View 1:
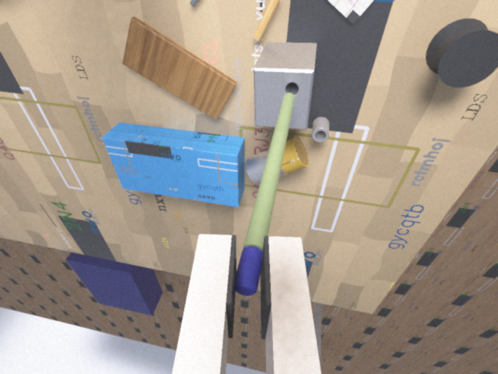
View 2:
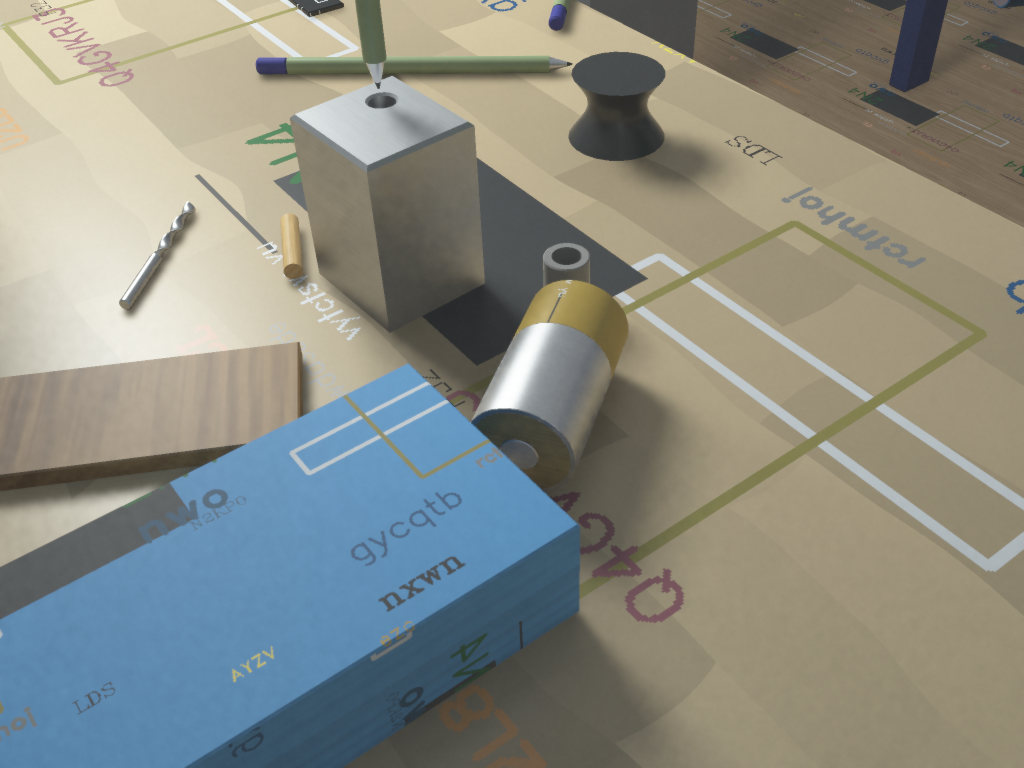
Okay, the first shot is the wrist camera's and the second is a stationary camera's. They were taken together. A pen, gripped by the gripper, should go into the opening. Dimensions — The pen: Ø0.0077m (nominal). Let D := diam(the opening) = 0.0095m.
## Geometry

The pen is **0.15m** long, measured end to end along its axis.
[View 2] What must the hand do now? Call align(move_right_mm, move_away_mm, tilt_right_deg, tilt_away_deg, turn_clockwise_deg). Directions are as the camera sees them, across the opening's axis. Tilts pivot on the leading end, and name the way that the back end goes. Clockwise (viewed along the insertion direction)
align(0.6, 0.3, 0, 0, 0)
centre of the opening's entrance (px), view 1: (291, 89)
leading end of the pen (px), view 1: (290, 91)
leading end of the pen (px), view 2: (378, 88)
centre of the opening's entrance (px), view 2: (381, 100)
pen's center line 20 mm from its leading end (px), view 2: (371, 30)
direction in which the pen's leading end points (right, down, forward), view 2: [0.04, 0.74, 0.68]
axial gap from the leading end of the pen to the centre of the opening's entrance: 4.5 mm
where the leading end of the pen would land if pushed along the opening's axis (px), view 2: (380, 101)
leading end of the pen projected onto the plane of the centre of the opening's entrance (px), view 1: (290, 89)
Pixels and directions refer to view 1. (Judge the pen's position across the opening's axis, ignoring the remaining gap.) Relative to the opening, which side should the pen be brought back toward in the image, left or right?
Right
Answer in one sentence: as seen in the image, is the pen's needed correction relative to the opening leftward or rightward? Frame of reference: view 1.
Its needed correction is rightward.
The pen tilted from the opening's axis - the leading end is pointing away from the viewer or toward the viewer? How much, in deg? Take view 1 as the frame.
away, 0.1 deg
